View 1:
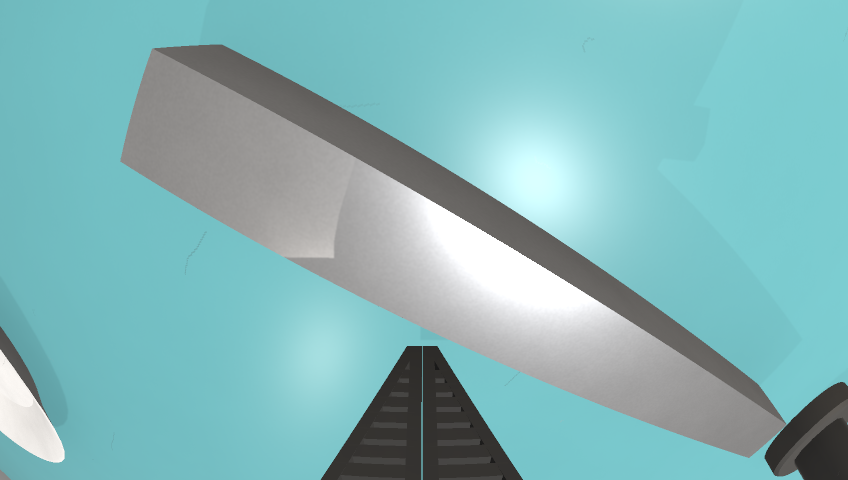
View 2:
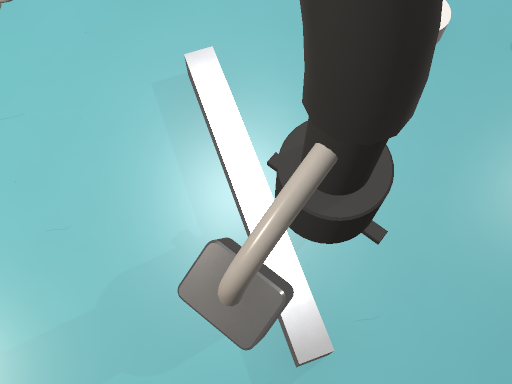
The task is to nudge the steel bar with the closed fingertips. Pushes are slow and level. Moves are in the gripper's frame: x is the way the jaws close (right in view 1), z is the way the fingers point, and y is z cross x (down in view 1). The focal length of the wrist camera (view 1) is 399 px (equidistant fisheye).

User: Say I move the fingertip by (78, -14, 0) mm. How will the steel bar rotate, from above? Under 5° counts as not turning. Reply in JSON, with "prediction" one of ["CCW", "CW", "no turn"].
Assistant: {"prediction": "no turn"}
